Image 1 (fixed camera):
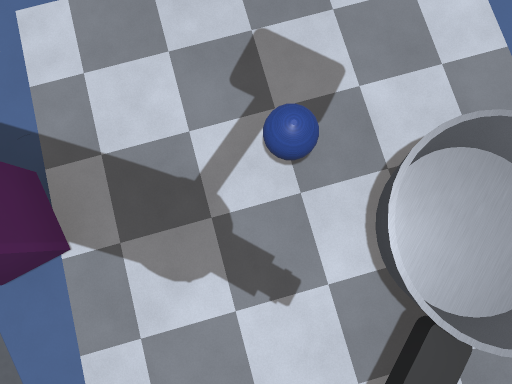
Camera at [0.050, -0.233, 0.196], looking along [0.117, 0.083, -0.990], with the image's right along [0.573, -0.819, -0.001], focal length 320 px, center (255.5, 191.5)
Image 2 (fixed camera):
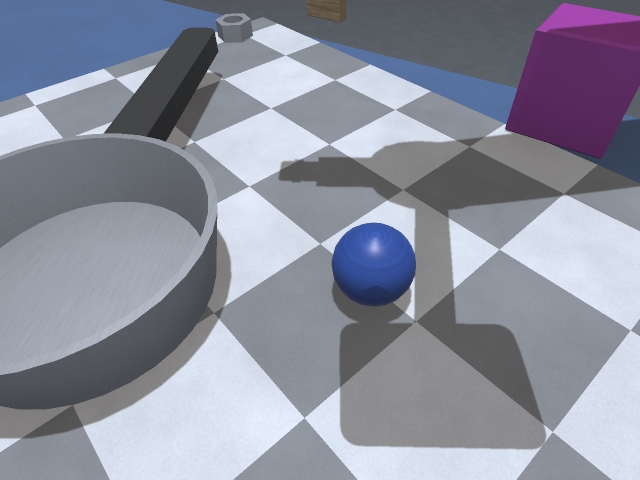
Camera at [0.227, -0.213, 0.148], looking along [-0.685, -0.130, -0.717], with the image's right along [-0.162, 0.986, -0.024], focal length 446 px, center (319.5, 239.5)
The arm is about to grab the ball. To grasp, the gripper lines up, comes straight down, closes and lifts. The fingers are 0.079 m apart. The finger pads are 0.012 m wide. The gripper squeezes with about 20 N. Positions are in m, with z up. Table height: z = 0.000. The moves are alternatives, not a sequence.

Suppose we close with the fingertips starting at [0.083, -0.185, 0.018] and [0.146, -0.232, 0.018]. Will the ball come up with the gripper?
Yes

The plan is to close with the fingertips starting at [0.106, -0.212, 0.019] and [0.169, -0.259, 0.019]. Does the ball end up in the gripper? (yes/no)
no

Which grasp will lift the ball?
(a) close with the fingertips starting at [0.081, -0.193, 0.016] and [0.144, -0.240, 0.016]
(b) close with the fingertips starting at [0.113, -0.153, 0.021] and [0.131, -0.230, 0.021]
(a)

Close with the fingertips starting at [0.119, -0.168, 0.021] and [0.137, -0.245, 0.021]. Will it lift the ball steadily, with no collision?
No.

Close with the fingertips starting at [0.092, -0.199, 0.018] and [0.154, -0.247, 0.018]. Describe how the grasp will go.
It's held firmly, and lifts cleanly.

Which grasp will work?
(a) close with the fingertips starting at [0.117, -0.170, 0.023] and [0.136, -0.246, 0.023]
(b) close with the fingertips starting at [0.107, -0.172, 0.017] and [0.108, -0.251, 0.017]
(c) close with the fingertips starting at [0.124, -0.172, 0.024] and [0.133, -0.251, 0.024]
(b)
